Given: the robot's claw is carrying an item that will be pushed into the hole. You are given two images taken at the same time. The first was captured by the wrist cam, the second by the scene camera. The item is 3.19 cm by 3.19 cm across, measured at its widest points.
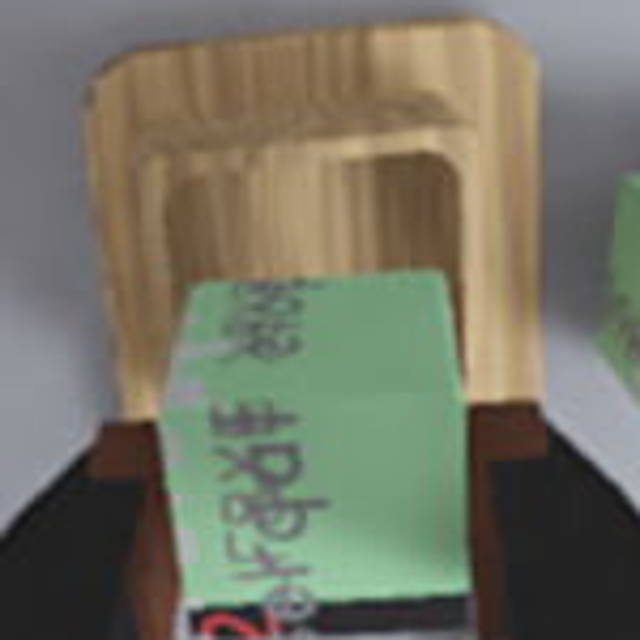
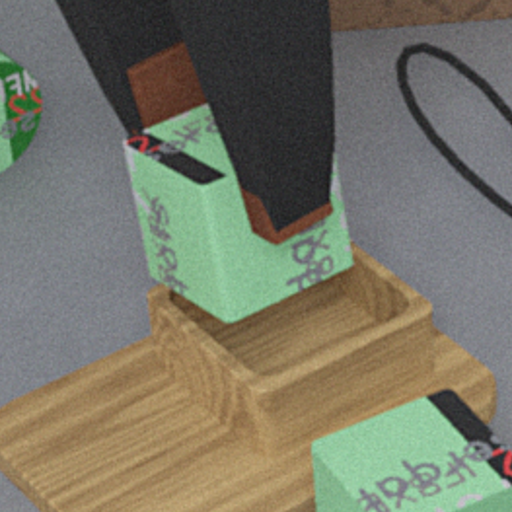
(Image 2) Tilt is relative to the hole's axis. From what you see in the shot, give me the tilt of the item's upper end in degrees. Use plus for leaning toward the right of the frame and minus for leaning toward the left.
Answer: -5°
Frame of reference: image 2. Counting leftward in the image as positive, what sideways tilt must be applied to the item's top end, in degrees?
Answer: -5°
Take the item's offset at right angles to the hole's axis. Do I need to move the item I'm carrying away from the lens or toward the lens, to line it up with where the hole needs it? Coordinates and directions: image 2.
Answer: I need to move it away from the lens.
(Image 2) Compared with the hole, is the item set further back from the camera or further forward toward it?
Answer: Further forward
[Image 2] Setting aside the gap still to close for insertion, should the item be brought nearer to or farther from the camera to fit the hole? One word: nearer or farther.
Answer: farther
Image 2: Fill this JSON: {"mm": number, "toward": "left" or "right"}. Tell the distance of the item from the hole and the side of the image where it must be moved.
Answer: {"mm": 7, "toward": "right"}
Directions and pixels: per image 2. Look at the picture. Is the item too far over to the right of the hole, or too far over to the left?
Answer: left
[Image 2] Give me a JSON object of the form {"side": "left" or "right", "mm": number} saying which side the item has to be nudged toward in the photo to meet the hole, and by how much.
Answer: {"side": "right", "mm": 7}
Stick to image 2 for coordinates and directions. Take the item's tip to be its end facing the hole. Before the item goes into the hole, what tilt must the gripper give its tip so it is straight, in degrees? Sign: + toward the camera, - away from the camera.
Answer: -8°
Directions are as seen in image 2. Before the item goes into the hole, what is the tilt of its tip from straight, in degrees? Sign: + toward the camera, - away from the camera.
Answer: +8°
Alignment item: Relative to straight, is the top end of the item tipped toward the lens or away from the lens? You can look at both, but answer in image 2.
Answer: The top end is tipped 8° away from the lens.
